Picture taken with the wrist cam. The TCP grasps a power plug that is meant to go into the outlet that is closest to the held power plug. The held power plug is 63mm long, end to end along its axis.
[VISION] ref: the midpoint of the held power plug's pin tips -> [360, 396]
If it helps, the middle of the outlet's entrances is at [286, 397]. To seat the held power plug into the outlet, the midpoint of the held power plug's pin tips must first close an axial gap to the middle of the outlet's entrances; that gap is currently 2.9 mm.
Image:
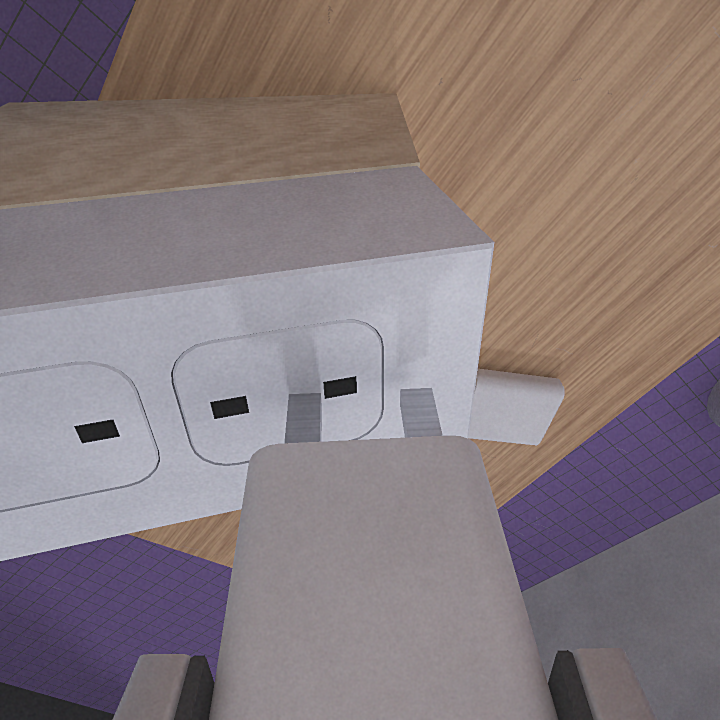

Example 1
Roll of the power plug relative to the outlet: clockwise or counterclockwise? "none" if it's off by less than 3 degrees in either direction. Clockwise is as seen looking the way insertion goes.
none

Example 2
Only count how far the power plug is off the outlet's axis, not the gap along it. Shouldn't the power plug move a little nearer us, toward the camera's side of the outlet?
Yes

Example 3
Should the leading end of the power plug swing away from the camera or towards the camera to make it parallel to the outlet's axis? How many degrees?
Towards, 2 degrees

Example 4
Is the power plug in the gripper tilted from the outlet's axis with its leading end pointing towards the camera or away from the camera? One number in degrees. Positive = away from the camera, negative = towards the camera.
+2

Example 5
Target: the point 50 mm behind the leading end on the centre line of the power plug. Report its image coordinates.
[377, 651]

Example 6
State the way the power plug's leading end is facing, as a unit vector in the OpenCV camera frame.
[-0.05, -0.60, 0.80]

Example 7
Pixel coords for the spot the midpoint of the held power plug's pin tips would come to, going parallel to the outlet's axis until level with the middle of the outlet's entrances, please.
[357, 387]

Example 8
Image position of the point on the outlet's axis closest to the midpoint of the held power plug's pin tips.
[288, 406]
